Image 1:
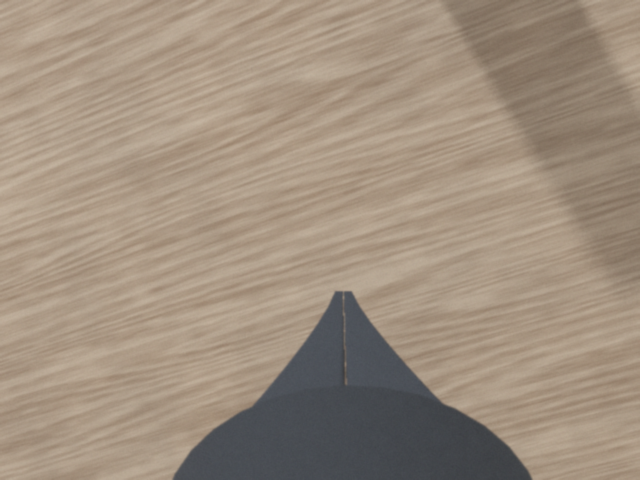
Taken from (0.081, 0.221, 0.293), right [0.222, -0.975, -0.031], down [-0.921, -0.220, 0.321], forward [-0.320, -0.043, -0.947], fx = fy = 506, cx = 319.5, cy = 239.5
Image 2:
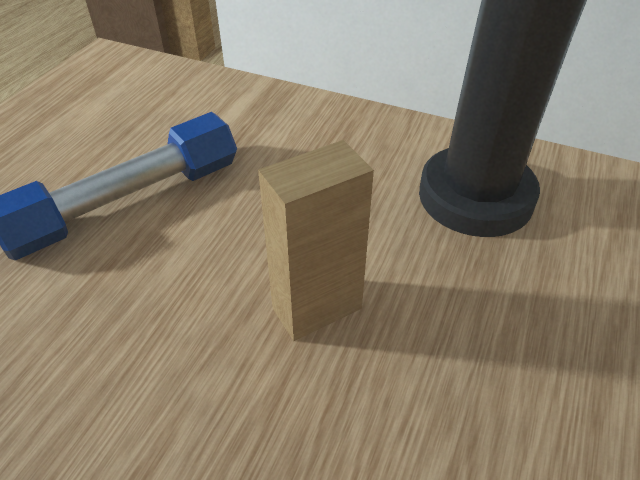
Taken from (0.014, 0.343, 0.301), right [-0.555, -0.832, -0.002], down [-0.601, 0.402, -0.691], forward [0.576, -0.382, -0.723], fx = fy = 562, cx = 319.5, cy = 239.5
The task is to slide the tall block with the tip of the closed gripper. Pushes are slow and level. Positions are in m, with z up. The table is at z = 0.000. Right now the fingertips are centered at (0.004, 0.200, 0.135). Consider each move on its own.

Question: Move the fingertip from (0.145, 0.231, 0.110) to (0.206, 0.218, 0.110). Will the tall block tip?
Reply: Yes.

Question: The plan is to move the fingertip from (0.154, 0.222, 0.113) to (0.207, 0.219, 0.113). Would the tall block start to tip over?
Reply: Yes.
